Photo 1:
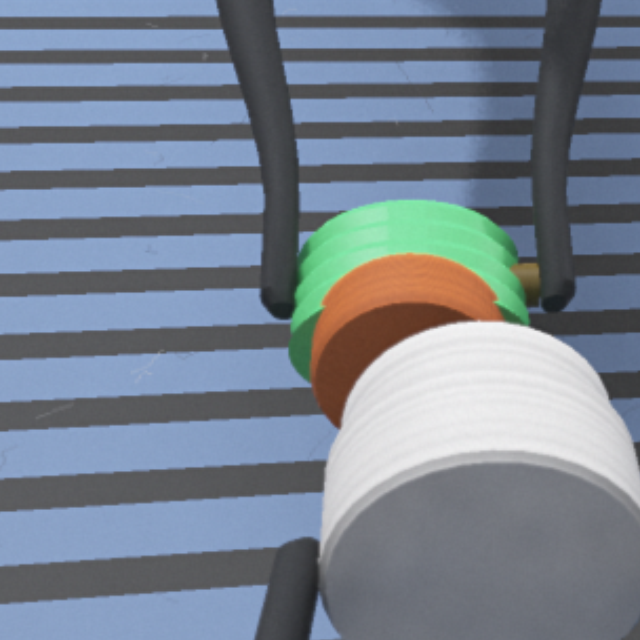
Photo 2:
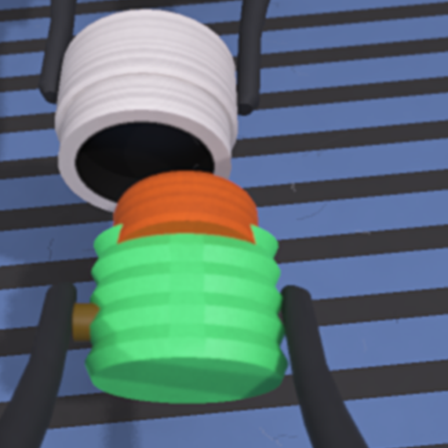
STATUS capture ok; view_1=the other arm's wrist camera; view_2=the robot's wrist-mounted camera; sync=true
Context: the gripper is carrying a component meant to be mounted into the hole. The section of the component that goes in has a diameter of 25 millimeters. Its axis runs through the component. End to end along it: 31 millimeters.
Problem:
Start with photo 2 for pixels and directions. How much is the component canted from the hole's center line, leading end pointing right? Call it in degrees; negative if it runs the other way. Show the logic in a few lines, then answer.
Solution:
Leading end at [185, 212]
30 mm back along its center line: [186, 376]
If it were straight, that would be at [185, 376]
The difference has a component of 1.5 px right
At about 6.6 px/mm, that's 1.5 / 6.6 = 0.2 mm
Its rear end leans asin(0.2 / 30) = 0° that way
Answer: 0
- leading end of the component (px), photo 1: [412, 382]
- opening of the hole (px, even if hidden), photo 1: [477, 432]
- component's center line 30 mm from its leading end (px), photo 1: [408, 255]
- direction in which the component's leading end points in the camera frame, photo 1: [0.07, 0.57, -0.82]
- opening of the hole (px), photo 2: [144, 167]
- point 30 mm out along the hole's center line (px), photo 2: [138, 316]
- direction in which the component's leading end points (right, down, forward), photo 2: [0.01, -0.78, 0.62]
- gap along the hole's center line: 10.0 mm
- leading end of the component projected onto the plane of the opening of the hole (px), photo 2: [185, 167]
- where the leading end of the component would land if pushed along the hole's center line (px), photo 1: [413, 434]
